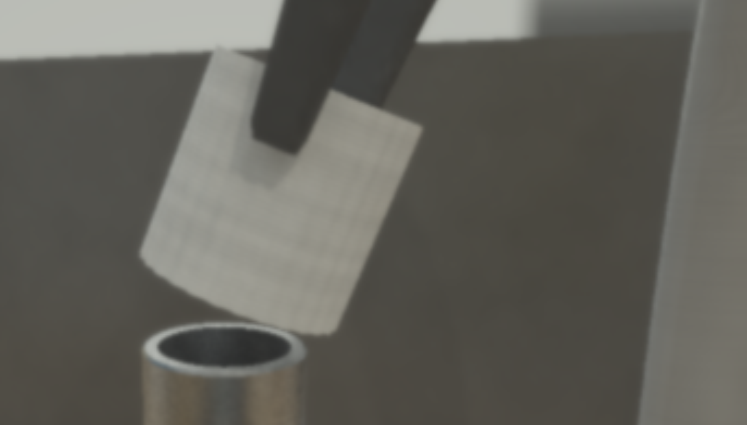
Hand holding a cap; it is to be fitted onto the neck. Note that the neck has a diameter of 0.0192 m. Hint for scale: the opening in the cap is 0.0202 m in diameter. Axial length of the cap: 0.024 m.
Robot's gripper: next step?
Tilt the cap's tail end 21.0° left, pivoting on its leading end. Move the cap 1.7 mm left and 1.8 mm closer to the camera. Then slide it straight on.

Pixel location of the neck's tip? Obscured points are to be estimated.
[224, 345]

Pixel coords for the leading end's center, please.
[238, 289]

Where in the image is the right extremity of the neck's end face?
[306, 345]

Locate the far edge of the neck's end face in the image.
[224, 322]

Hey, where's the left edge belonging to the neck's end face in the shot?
[142, 345]

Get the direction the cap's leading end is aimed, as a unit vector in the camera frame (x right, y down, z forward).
[-0.36, 0.89, 0.27]

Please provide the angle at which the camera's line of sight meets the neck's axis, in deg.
72.2

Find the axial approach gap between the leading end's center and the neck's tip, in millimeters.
6.3

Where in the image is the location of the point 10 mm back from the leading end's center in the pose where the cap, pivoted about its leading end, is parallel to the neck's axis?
[239, 203]

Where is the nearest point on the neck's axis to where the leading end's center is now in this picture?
[224, 293]

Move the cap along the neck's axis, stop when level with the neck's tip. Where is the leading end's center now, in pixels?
[238, 341]
